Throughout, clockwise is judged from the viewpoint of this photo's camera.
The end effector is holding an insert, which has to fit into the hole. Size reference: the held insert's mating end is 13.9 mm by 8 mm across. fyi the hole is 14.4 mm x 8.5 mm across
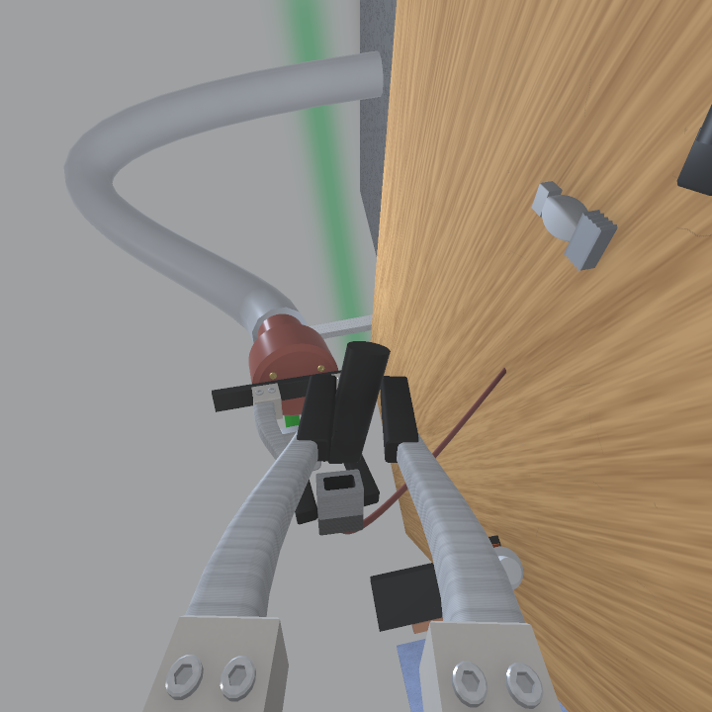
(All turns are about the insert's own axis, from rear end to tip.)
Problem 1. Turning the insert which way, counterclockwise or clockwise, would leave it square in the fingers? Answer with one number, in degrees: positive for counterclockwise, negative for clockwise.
-18
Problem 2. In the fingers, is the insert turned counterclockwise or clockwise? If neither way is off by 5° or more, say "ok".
Counterclockwise
